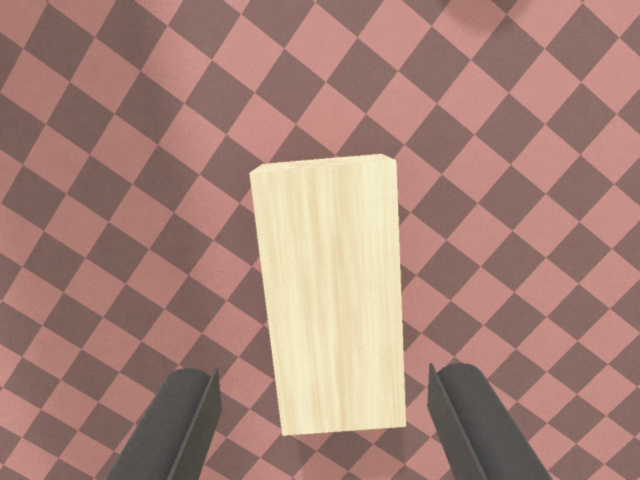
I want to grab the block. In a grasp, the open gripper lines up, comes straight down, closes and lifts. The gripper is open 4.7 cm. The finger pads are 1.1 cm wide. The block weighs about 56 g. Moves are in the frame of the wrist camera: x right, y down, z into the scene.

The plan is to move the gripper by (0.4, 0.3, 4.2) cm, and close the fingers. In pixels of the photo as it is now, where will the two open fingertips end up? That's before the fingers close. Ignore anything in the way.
(262, 352) and (407, 350)

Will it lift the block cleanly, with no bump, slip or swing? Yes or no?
Yes

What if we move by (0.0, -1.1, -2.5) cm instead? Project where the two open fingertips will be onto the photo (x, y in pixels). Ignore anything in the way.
(185, 374) and (465, 369)
